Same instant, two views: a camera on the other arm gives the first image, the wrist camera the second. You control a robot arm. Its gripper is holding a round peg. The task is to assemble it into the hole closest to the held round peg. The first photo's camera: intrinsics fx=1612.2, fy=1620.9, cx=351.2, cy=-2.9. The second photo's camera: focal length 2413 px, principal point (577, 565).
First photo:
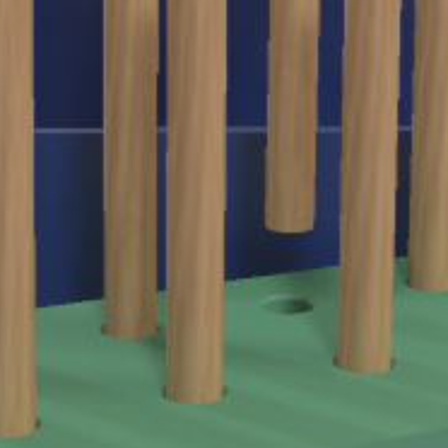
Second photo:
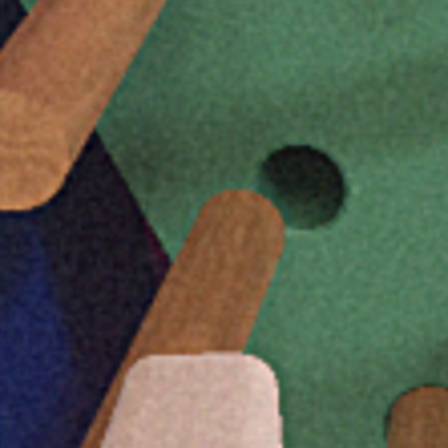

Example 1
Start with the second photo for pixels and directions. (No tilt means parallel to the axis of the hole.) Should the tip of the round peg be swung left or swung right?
It should be swung left.
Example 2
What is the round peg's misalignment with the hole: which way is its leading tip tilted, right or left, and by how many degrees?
Right, 2 degrees
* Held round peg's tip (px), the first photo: (289, 225)
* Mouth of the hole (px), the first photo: (287, 304)
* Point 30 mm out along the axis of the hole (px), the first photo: (291, 51)
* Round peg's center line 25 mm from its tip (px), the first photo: (294, 15)
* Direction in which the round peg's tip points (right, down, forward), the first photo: [-0.03, 0.99, 0.12]
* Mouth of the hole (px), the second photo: (299, 189)
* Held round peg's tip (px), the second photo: (240, 232)
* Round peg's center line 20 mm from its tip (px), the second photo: (188, 349)
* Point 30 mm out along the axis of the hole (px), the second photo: (248, 362)
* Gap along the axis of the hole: 8.5 mm
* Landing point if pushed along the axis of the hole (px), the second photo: (255, 189)
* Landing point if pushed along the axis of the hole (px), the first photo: (288, 295)
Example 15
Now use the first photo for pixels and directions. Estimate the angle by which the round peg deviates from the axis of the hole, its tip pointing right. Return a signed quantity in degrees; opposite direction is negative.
0
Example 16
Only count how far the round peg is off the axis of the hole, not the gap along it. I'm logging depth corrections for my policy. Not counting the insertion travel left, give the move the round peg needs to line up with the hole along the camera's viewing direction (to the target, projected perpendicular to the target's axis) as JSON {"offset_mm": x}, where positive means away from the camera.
{"offset_mm": -3.0}
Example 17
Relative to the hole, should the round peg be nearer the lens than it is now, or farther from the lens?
Nearer
